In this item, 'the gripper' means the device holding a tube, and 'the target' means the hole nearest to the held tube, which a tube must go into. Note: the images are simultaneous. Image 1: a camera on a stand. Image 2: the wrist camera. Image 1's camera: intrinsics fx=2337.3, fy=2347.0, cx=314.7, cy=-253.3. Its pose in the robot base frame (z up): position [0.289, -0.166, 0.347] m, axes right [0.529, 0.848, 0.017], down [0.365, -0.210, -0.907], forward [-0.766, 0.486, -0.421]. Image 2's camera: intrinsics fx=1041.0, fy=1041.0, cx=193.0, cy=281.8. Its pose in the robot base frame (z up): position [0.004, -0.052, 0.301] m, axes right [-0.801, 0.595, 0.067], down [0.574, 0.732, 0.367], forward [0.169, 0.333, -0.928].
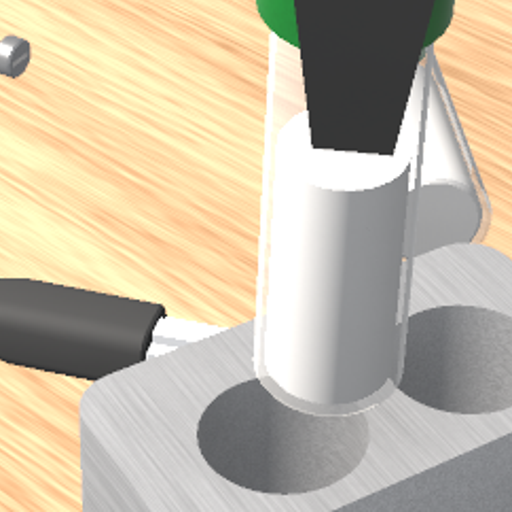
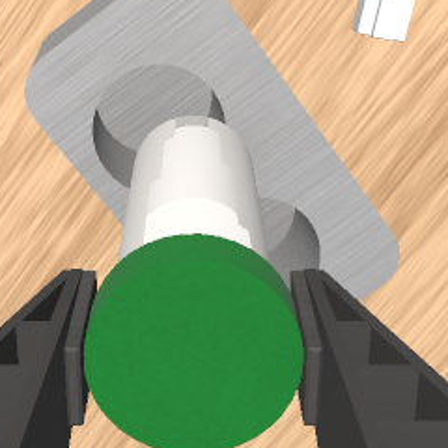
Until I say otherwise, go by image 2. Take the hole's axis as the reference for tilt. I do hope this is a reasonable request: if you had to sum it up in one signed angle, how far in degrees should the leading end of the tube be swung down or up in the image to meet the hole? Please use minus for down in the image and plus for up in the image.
-2°
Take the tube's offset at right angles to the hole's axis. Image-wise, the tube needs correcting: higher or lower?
Higher
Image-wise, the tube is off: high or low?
Low
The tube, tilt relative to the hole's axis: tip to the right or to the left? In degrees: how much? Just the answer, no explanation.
Right, 4 degrees
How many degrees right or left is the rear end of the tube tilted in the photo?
4° left.
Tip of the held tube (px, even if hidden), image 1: (328, 365)
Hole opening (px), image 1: (283, 433)
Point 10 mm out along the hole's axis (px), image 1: (283, 385)
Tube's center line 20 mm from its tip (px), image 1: (334, 273)
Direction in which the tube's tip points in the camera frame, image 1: [-0.05, 0.87, 0.48]
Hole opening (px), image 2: (159, 131)
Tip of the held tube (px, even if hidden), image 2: (193, 172)
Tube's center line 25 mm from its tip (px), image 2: (193, 213)
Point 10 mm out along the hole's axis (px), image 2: (161, 142)
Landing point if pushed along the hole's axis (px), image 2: (190, 161)
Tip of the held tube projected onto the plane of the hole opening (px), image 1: (327, 408)
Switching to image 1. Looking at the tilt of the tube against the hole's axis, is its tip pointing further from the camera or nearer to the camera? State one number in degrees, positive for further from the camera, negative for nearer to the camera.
4
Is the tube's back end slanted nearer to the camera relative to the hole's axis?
Yes
